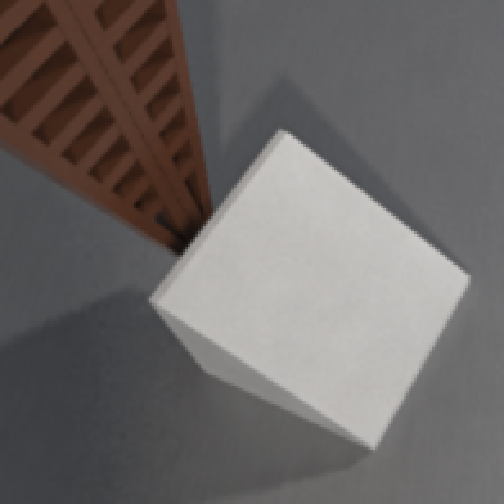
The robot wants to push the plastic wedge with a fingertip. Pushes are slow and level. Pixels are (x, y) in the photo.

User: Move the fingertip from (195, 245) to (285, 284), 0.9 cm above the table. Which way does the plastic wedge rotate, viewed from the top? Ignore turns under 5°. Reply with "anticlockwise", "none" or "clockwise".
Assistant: none

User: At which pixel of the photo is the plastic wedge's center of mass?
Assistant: (307, 291)

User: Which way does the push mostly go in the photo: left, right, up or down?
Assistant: right
